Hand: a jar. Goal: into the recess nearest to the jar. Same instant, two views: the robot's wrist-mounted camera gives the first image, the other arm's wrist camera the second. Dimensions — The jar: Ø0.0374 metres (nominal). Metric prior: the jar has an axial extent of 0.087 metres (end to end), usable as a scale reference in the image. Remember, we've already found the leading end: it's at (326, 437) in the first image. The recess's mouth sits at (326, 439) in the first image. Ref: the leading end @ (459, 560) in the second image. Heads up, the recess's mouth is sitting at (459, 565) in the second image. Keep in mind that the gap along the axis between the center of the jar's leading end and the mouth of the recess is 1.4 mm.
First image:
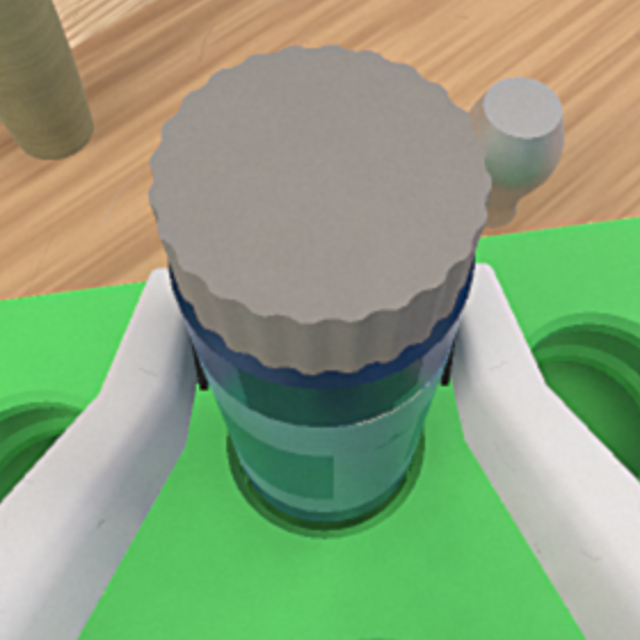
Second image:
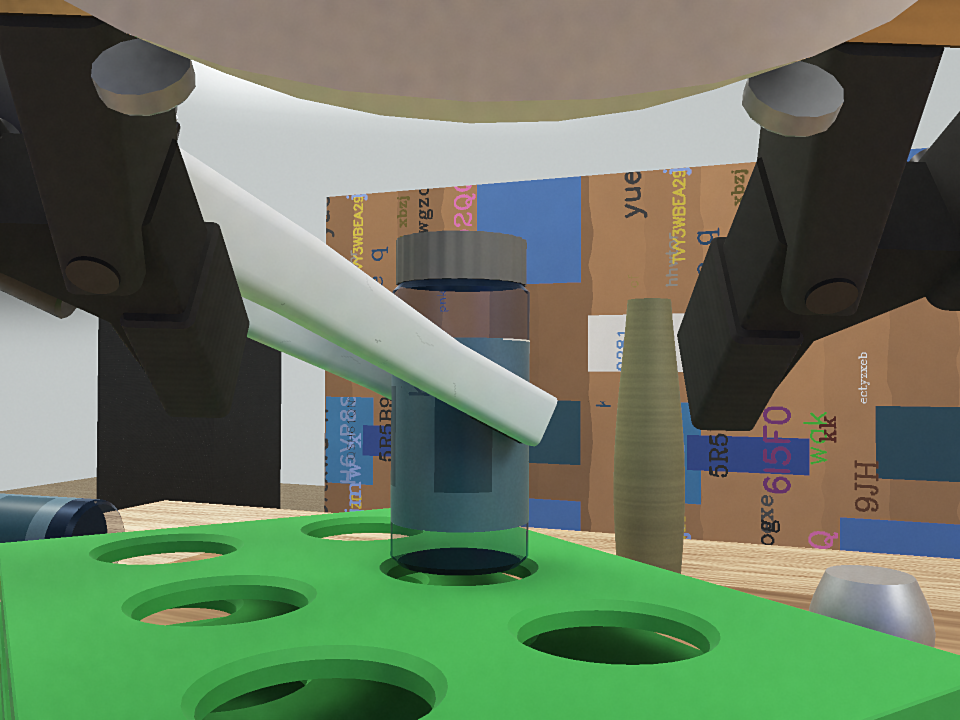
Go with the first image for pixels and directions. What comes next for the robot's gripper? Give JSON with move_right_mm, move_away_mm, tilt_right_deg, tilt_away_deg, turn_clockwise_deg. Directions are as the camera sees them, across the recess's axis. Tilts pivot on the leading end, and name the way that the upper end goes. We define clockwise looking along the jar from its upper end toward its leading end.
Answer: {"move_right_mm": 0.0, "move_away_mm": 0.0, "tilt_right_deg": 0, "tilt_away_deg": 0, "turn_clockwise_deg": 0}
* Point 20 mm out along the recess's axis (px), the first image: (325, 406)
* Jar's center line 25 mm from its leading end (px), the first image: (325, 393)
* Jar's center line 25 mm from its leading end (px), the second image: (460, 468)
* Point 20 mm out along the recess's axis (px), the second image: (459, 491)
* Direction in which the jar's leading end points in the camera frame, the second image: [-0.01, 1.00, -0.02]
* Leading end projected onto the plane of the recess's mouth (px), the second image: (459, 565)
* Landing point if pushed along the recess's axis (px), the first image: (326, 439)
